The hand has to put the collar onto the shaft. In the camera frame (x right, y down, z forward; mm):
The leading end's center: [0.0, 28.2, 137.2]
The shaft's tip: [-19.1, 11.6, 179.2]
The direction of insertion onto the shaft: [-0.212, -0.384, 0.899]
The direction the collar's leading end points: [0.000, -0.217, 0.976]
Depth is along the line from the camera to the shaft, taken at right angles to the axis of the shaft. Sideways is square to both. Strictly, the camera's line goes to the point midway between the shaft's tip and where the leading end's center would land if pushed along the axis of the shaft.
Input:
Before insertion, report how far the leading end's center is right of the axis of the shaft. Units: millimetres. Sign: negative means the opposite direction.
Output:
9
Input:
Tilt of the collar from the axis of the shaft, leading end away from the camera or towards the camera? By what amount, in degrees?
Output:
13° away
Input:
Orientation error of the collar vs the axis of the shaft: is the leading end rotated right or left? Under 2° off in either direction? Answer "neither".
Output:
right
